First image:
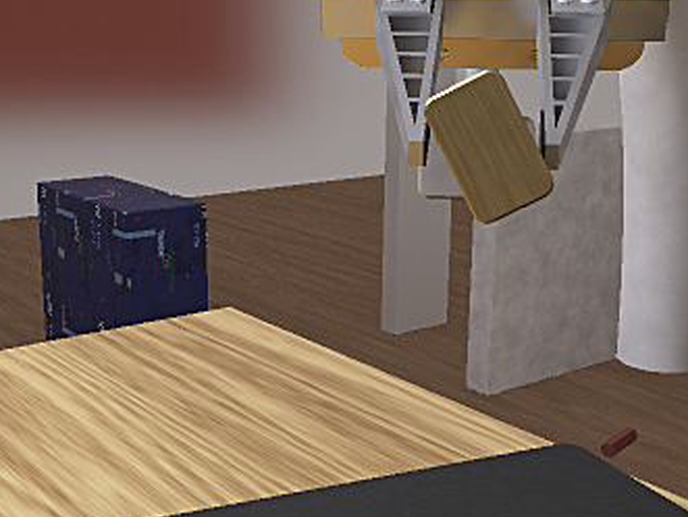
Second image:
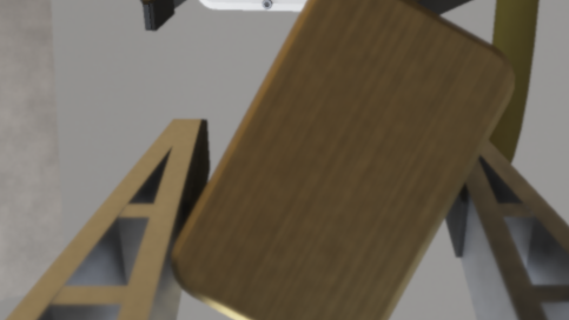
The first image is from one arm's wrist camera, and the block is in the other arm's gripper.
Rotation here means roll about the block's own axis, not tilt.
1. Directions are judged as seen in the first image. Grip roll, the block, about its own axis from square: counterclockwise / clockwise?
Counterclockwise
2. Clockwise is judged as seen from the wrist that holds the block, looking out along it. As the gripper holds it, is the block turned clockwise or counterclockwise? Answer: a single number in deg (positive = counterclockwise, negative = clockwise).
-29
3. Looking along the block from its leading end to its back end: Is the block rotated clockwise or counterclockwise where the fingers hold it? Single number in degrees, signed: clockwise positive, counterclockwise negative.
-29
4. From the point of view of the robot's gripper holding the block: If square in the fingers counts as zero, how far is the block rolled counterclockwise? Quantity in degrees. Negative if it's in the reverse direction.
-29
